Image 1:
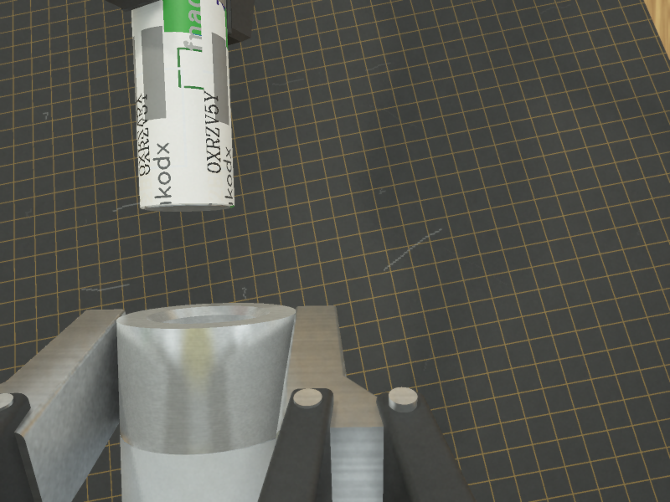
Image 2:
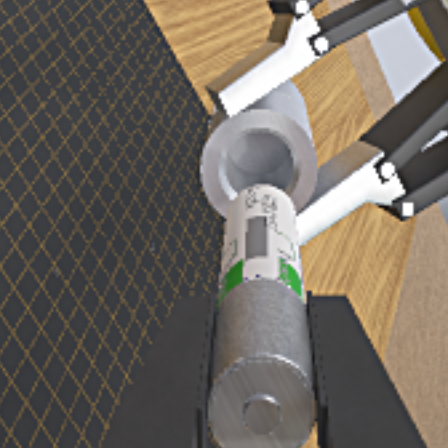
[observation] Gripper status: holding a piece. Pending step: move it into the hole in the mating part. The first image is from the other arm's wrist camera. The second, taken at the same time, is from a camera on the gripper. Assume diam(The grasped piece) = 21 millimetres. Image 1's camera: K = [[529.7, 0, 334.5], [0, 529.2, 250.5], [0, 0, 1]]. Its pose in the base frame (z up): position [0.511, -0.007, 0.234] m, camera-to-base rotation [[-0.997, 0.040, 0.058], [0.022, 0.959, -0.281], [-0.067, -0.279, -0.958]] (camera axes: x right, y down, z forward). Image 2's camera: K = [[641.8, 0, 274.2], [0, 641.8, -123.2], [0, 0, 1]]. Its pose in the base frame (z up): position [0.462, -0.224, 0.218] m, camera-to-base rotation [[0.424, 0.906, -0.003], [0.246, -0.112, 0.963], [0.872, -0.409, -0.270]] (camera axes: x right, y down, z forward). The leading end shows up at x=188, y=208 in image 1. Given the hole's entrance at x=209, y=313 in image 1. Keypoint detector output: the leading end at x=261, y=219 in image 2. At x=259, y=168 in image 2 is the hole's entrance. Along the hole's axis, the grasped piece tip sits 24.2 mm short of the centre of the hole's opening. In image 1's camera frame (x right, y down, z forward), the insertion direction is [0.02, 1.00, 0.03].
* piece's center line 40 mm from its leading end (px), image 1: x=181, y=35
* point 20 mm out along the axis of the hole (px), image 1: x=207, y=226
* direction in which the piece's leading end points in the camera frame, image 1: [0.04, 1.00, 0.01]
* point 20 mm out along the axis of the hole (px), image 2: x=259, y=195
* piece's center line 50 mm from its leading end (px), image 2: x=261, y=337
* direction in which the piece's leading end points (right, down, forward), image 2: [-0.02, 0.02, 1.00]
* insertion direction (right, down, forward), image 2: [-0.02, 0.04, 1.00]
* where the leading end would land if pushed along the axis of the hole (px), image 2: x=261, y=184
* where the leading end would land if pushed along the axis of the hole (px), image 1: x=191, y=313

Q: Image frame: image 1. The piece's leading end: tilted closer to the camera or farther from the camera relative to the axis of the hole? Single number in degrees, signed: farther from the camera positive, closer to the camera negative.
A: -1

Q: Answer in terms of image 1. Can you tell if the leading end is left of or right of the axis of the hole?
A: left

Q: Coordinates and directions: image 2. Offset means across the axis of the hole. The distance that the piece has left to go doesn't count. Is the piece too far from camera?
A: Yes

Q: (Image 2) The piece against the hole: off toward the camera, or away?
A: away
